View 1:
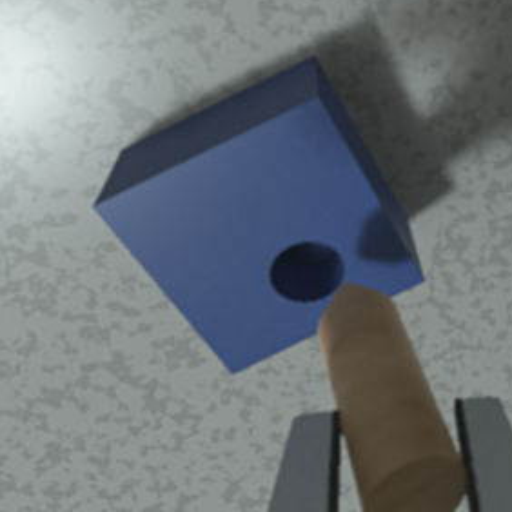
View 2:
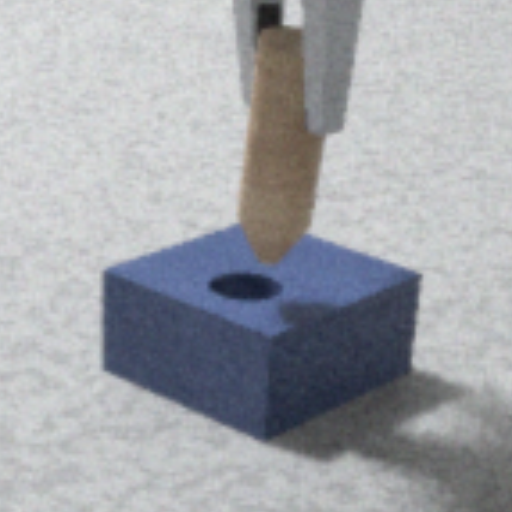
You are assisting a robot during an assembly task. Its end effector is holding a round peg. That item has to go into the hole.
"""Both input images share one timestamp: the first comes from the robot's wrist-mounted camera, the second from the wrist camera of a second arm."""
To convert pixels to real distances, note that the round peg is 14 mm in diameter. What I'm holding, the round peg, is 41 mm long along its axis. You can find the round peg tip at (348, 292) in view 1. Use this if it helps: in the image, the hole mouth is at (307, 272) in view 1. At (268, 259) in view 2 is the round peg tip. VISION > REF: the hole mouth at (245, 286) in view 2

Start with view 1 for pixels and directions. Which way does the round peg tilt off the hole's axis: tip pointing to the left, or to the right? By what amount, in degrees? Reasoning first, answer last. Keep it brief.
Tip at (348, 292)
30 mm back along its center line: (392, 425)
If it were straight, that would be at (364, 433)
The difference has a component of 29.0 px to the right
At about 7.11 px/mm, that's 29.0 / 7.11 = 4.1 mm
Its rear end leans asin(4.1 / 30) = 8° that way, so its tip points to the left
Answer: 8 deg left
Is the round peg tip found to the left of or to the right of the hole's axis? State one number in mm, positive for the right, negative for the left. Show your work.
Tip at (348, 292), hole at (307, 272)
Gap along the axis ≈ 8.0 mm
Pushed straight in, it lands at (345, 264)
Its miss has a component of 38.2 px to the right
Scale that way ≈ 5.26 px/mm
Offset = 38.2 / 5.26 = 7.3 mm
Answer: 7.3
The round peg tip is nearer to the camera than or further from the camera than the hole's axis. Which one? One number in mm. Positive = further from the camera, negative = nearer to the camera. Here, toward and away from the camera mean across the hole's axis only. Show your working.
View 1: tip at (348, 292), hole at (307, 272)
View 2: tip at (268, 259), hole at (245, 286)
Let g be the gap along the axis, d the offset away from view 1's camera, and s the offset to the right in view 1
s ≈ 7.3 mm
In view 1 it looks 4.0 mm out along the axis: 0.62 g + 0.79 d - 0.03 s = 4.0
In view 2 it looks 5.2 mm out along the axis: 0.93 g - 0.16 d - 0.33 s = 5.2
Solving: g = 8.0 mm, d = -1.0 mm
Answer: -1.0
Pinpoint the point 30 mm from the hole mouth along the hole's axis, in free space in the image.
(311, 399)
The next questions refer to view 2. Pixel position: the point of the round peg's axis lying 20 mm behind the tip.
(282, 158)
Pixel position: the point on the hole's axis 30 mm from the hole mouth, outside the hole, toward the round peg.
(254, 131)
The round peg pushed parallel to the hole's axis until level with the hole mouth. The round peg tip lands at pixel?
(265, 299)
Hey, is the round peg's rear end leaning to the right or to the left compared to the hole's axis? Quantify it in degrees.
4 deg right
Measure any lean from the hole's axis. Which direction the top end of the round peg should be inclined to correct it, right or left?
It should be inclined to the left.
